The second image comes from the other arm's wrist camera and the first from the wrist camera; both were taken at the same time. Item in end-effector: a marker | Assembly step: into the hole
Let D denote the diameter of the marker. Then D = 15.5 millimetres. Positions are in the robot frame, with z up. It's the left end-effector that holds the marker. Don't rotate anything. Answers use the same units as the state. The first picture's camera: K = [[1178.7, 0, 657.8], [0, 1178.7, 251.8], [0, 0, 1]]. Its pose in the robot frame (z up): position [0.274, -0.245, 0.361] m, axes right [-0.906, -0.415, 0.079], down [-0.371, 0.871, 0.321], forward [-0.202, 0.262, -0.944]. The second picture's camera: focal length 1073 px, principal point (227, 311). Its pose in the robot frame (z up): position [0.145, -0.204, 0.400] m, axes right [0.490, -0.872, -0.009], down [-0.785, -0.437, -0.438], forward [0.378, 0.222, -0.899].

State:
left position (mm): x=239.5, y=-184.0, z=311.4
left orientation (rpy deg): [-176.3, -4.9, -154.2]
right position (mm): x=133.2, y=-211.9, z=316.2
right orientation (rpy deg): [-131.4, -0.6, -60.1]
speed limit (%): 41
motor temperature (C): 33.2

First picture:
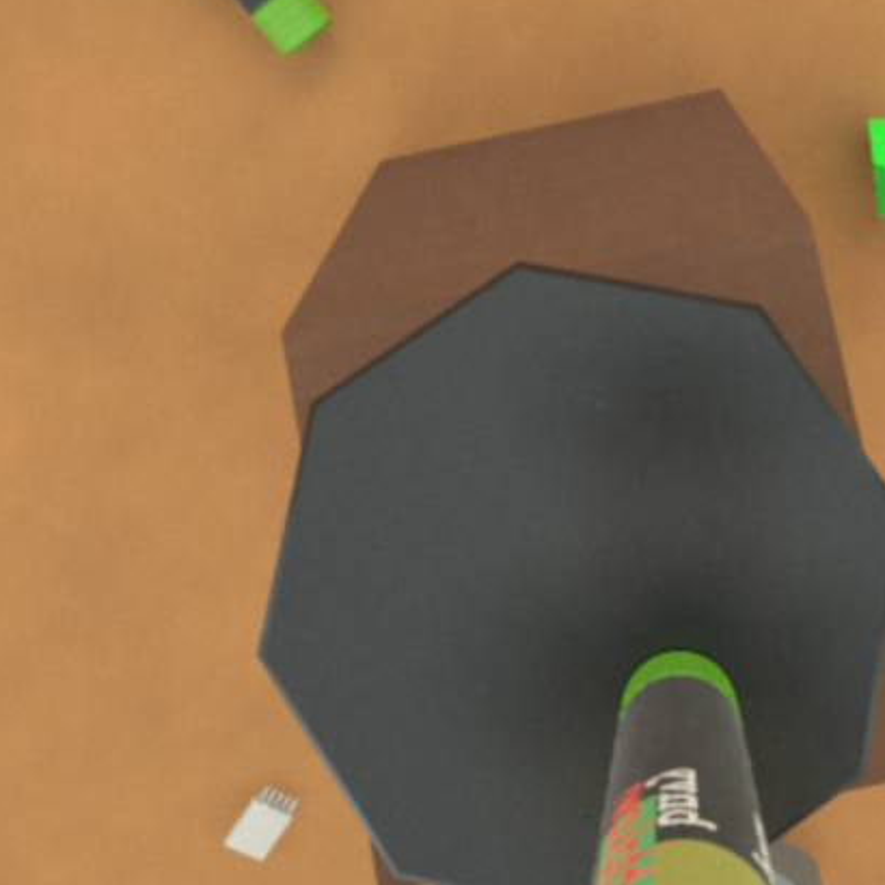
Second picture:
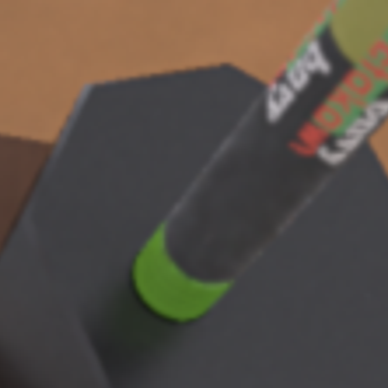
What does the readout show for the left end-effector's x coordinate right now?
239.5 mm

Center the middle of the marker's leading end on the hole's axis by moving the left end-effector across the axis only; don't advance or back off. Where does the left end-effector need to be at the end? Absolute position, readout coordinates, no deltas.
x=239.5, y=-184.0, z=311.4
